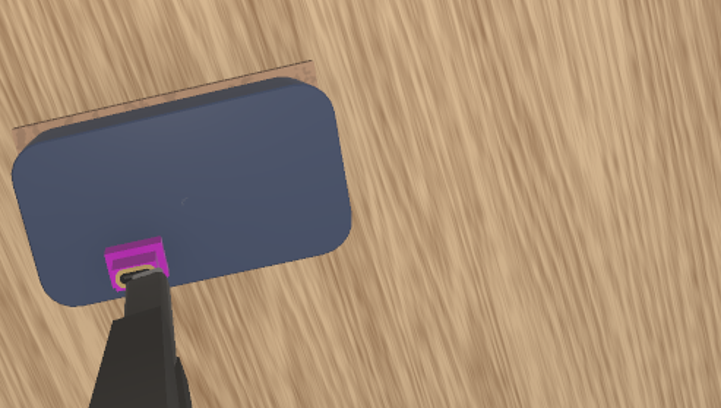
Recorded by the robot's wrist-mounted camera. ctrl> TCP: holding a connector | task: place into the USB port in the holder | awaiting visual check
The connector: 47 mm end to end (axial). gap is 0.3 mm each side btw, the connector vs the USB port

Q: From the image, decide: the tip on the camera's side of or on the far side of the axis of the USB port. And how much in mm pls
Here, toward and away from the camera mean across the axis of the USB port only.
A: 1.4 mm to the camera's side

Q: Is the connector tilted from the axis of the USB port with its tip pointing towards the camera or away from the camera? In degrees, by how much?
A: 2° towards

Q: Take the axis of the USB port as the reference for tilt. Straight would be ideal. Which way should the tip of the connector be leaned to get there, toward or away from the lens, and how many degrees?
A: Away from the lens, 2°

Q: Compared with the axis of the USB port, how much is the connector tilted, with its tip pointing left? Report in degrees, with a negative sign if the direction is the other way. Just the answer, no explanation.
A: 1

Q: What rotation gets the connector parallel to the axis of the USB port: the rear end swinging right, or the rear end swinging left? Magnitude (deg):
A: 1° left

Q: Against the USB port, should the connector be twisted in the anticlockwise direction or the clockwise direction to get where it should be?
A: clockwise

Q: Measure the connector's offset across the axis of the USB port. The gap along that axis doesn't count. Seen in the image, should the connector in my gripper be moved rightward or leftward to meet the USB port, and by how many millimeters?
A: Leftward, 2.9 mm

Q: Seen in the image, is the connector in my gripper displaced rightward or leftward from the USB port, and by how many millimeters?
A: Rightward, 2.9 mm

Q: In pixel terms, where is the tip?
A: (147, 274)

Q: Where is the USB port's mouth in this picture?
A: (136, 276)

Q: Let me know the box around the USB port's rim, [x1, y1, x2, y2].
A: [119, 268, 152, 284]

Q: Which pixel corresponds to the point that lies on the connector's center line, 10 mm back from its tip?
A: (147, 291)

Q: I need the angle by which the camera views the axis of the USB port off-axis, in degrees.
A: 21

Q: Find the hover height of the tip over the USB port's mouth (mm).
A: 2.1

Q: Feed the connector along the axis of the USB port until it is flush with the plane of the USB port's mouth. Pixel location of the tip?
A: (147, 271)

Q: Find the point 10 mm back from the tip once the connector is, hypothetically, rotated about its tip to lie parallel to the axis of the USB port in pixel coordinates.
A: (147, 289)
